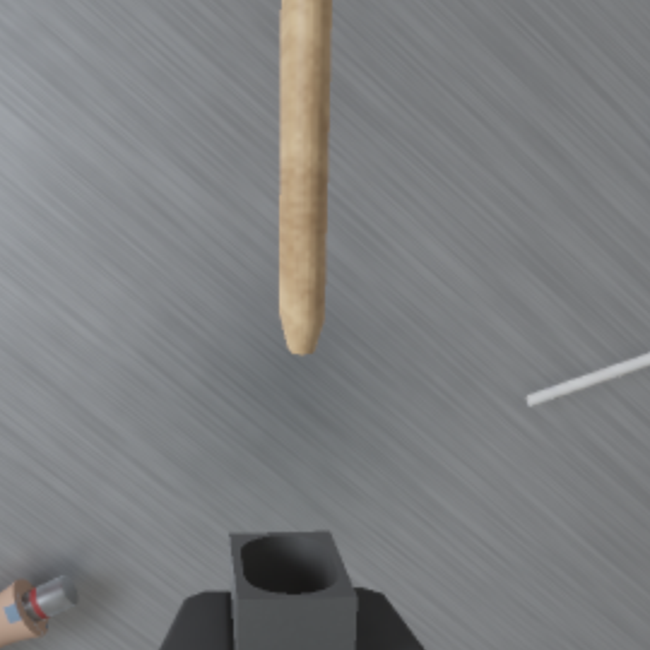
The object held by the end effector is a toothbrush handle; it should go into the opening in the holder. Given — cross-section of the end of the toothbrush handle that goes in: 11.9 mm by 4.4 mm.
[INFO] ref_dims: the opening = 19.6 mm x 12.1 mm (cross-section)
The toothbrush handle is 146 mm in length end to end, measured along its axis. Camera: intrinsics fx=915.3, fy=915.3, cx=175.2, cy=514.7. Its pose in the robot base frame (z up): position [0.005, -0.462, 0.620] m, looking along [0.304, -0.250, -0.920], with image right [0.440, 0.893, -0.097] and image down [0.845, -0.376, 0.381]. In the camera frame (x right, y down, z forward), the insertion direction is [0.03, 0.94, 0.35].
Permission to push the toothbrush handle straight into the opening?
Yes. It's lined up and straight, so slide it straight in.
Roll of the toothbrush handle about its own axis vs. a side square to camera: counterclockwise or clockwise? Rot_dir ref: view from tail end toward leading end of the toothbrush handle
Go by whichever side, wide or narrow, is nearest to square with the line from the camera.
Counterclockwise
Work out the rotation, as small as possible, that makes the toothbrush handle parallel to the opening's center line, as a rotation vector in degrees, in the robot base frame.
[0, 0, 0]
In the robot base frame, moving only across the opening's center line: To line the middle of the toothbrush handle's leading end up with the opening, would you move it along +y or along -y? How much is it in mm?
-y, 1.1 mm
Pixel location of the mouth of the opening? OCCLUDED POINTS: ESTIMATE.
(287, 562)
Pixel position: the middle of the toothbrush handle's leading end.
(300, 348)
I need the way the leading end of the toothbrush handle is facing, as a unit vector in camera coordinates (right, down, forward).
[0.03, 0.94, 0.35]
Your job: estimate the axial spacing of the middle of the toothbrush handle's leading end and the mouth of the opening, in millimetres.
28.8 mm
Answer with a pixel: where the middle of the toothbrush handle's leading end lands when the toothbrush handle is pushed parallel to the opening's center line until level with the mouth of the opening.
(297, 570)
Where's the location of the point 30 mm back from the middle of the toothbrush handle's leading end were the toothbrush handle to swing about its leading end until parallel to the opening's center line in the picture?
(305, 69)
